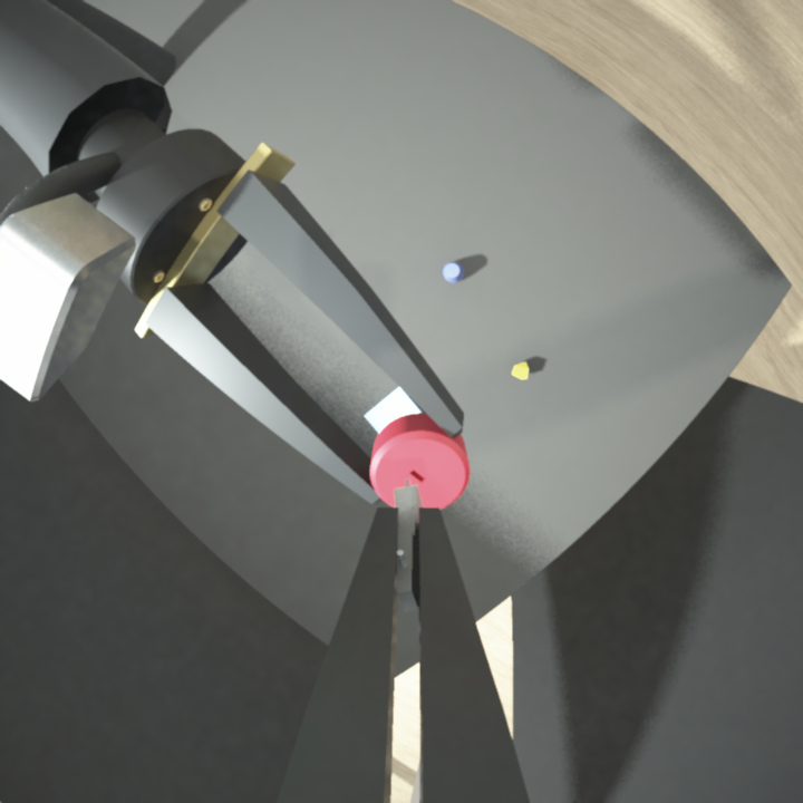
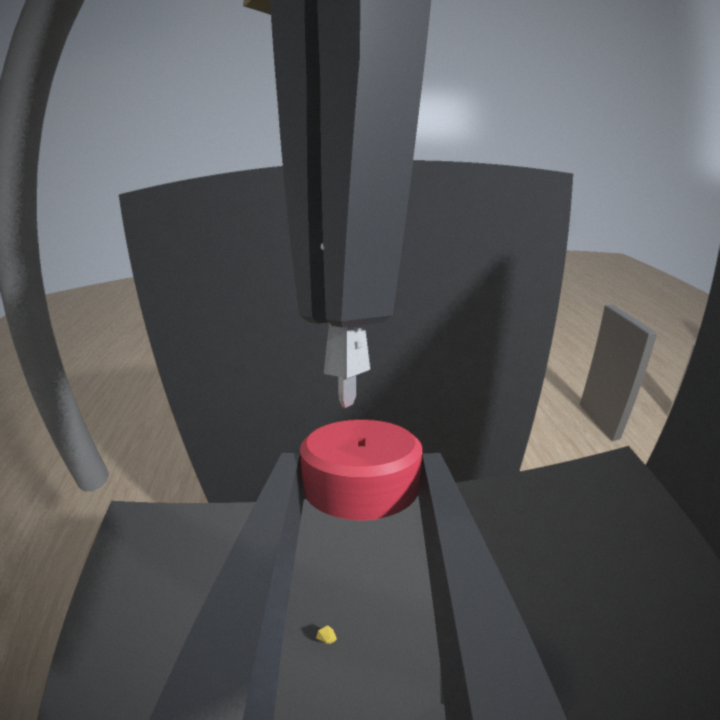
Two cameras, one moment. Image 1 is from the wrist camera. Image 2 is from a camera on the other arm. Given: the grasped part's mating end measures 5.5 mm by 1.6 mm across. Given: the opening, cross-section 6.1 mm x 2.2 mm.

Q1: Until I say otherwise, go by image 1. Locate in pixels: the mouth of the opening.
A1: (417, 476)

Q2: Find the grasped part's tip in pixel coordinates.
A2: (409, 481)

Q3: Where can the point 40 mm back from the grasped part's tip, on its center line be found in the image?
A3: (408, 575)

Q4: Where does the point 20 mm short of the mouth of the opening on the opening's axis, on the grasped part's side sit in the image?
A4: (418, 511)

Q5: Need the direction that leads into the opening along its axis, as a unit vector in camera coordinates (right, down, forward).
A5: [0.01, -0.42, 0.91]

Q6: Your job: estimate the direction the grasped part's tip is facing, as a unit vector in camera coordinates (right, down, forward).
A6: [0.01, -0.42, 0.91]

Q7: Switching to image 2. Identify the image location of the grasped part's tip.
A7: (347, 405)

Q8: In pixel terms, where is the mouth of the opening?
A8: (361, 442)

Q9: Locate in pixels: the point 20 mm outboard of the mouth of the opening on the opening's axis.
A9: (361, 376)

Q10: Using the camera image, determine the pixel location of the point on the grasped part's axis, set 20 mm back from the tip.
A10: (347, 329)

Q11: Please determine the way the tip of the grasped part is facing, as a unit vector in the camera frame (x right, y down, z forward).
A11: [0.00, 0.97, 0.22]

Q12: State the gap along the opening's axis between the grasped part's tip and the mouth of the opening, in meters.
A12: 0.0141 m

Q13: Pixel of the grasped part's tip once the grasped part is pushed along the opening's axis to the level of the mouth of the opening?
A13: (348, 453)

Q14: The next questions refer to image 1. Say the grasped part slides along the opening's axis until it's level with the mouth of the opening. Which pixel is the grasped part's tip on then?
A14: (409, 458)

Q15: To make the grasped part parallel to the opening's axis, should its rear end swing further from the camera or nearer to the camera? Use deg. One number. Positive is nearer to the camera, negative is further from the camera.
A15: 0

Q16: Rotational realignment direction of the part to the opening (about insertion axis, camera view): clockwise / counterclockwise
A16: counterclockwise

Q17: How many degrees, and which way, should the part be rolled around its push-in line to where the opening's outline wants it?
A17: 33° counterclockwise.

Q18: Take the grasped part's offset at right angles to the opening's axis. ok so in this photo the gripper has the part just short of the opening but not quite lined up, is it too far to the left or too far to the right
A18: too far to the left

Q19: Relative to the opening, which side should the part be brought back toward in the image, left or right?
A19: Right

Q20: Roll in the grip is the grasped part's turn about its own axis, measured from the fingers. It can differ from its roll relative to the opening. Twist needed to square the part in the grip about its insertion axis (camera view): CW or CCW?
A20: CW

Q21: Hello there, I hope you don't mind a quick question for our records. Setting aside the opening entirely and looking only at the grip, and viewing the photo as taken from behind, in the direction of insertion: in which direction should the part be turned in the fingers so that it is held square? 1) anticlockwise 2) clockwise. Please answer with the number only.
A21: 2

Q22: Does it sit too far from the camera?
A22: No.

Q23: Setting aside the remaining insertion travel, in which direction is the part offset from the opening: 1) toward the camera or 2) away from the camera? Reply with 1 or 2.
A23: 1

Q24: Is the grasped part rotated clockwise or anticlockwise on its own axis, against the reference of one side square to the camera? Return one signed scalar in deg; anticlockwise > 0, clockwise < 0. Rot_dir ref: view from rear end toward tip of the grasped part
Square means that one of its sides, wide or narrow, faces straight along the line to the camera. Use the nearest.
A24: 13

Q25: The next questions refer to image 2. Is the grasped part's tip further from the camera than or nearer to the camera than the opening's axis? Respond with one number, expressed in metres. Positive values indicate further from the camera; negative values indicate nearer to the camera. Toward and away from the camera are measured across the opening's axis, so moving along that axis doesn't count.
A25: -0.0072

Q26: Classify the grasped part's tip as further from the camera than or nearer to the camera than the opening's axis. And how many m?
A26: Nearer, 0.0072 m

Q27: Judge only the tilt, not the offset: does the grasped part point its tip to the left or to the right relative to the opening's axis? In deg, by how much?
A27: 0 deg
